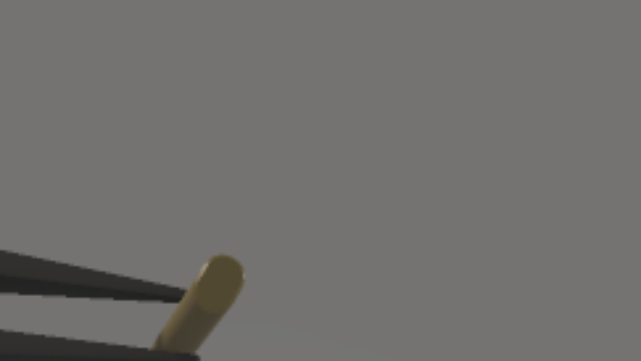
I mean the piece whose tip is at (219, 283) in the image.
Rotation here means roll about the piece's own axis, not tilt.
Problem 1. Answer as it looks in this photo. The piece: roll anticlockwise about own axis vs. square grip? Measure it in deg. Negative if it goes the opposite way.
-18
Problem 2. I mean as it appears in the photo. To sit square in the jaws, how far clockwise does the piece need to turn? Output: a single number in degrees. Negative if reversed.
-18
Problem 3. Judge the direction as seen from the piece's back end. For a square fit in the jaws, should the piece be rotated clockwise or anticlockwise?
Clockwise
